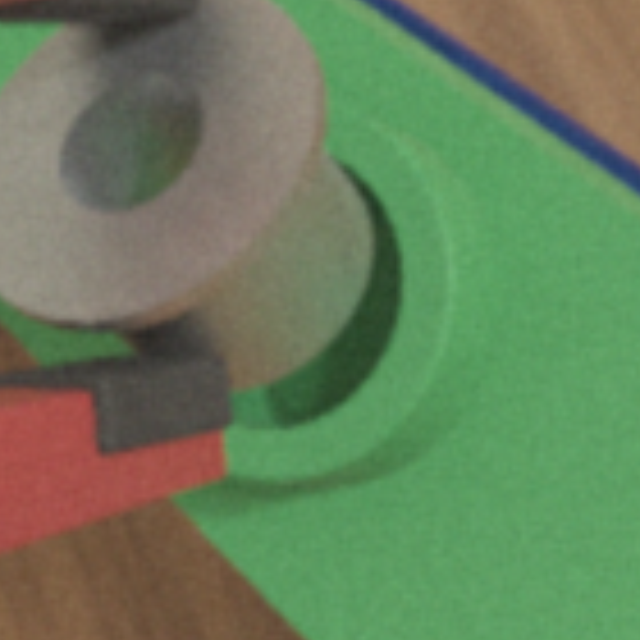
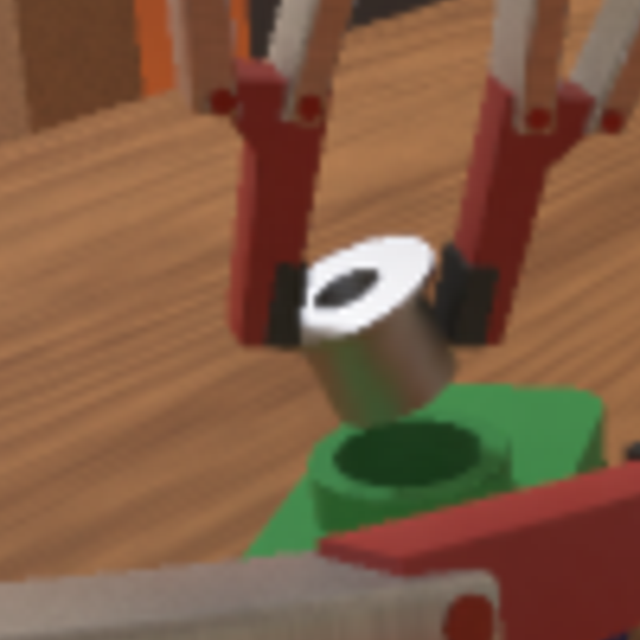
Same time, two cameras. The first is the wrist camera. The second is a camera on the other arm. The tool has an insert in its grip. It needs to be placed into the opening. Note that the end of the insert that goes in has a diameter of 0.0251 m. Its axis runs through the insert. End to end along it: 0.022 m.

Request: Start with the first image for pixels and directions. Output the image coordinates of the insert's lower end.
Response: (243, 268)
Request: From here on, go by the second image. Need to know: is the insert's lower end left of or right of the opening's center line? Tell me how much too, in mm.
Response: left, 1.1 mm
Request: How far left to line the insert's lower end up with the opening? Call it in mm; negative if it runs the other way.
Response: -1.1
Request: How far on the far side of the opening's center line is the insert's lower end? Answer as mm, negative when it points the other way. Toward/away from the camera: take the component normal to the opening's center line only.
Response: +3.9
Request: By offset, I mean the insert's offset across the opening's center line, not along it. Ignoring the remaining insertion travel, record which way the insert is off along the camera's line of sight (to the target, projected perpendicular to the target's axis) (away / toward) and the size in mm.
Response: Away, 3.9 mm
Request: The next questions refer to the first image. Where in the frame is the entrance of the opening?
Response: (269, 285)
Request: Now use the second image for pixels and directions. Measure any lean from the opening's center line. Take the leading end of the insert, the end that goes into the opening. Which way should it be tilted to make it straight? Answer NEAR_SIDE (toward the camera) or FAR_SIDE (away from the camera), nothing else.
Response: NEAR_SIDE
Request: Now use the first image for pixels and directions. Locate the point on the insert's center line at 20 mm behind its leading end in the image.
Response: (142, 155)
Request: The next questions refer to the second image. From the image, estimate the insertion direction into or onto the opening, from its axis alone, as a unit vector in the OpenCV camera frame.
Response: [0.05, 0.98, 0.21]
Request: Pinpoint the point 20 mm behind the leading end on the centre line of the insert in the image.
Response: (351, 299)
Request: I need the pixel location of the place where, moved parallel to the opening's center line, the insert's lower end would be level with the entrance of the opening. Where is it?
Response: (402, 444)
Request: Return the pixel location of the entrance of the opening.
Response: (409, 452)
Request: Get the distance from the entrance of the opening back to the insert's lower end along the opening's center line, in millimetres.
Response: 12.2 mm
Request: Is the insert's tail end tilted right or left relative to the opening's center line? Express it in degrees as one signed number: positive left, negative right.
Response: +19.8
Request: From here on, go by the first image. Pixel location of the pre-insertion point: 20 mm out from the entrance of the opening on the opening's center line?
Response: (161, 254)
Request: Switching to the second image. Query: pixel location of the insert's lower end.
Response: (397, 385)
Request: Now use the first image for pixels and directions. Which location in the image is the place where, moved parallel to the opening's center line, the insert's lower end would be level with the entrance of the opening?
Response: (305, 286)
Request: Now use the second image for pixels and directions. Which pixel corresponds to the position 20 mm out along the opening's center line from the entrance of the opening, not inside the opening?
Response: (400, 355)
